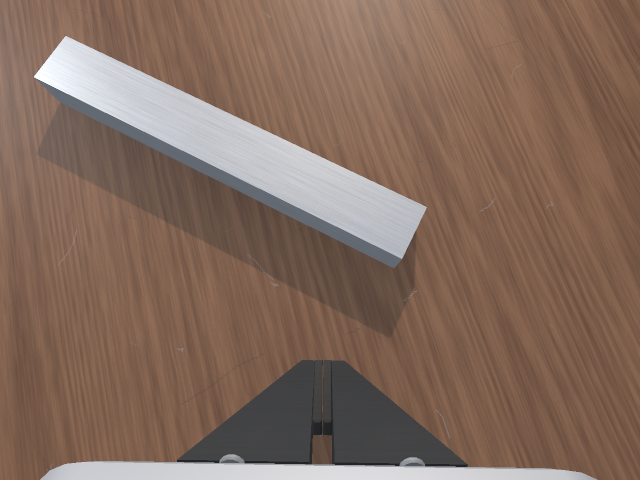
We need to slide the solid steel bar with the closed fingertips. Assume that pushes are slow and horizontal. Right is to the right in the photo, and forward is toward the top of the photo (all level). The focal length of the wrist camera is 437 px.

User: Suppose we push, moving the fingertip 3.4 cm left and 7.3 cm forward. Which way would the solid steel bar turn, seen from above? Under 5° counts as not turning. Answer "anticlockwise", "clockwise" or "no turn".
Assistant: anticlockwise

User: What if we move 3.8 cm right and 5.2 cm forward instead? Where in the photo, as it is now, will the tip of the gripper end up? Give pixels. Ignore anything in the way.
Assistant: (432, 208)

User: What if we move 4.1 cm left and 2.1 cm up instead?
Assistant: (170, 368)

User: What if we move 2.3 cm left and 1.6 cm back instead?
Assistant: (247, 418)

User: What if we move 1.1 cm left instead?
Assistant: (288, 365)

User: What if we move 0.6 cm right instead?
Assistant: (343, 365)
